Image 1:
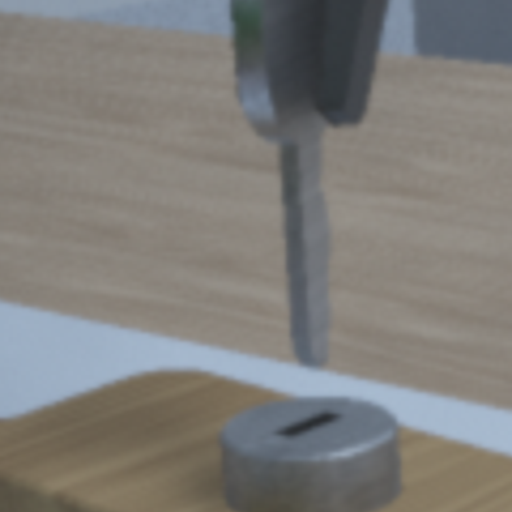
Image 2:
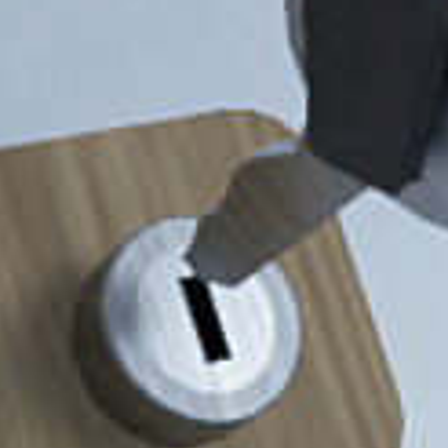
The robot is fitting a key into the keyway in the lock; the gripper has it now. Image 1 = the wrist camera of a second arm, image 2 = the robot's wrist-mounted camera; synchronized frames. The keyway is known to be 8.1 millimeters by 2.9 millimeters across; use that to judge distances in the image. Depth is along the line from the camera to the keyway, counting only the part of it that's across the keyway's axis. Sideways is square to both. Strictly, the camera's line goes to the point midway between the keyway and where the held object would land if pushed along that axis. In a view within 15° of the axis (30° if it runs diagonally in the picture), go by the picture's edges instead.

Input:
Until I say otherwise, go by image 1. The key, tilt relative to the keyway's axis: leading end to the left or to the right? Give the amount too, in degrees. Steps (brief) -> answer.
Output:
Leading end at [315, 364]
30 mm back along its center line: [299, 95]
If it were straight, that would be at [296, 94]
The difference has a component of 3.2 px to the right
At about 9.51 px/mm, that's 3.2 / 9.51 = 0.3 mm
Its back end leans asin(0.3 / 30) = 1° that way, so its leading end points to the left
Answer: left, 1°

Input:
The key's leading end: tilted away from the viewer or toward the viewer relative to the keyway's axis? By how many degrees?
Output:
away, 1°

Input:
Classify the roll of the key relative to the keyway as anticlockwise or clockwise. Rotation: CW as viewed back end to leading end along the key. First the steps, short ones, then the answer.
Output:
Across its leading end, its midline runs from [306, 364] to [325, 365]
Matched to the keyway, that would run from [308, 362] to [322, 366]
So it's rolled about 24° anticlockwise
Answer: anticlockwise

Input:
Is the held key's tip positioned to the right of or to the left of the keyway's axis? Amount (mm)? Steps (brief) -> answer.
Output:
Leading end at [315, 364], keyway at [308, 425]
Gap along the axis ≈ 5.4 mm
Pushed straight in, it lands at [319, 411]
Its miss has a component of 11.3 px to the right
Scale that way ≈ 9.2 px/mm
Offset = 11.3 / 9.2 = 1.2 mm
Answer: right, 1.2 mm

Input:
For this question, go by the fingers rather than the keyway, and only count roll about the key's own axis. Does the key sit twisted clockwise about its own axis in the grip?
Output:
yes

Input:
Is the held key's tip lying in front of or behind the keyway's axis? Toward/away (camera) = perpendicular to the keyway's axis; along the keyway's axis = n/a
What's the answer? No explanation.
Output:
behind

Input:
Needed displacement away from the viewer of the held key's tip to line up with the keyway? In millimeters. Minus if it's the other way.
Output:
-4.1

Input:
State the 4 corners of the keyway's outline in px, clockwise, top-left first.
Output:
[272, 433], [325, 411], [344, 417], [290, 438]

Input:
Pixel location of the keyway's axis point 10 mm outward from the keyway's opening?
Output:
[302, 337]

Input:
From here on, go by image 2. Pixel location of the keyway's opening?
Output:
[205, 318]

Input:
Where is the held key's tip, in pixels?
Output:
[197, 261]

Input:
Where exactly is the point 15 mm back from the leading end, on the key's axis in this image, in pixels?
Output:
[284, 191]

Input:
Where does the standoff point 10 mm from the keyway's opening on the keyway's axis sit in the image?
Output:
[257, 278]

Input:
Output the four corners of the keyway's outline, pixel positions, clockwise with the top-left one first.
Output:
[176, 278], [204, 272], [234, 359], [206, 365]

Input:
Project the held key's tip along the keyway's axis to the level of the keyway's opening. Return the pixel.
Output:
[170, 283]
